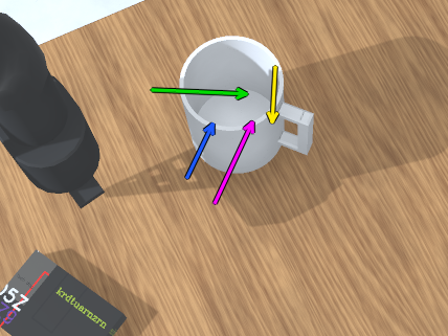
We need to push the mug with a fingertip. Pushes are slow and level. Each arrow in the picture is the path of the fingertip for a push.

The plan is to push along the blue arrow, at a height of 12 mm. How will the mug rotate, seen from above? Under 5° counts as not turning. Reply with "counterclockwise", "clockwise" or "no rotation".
clockwise
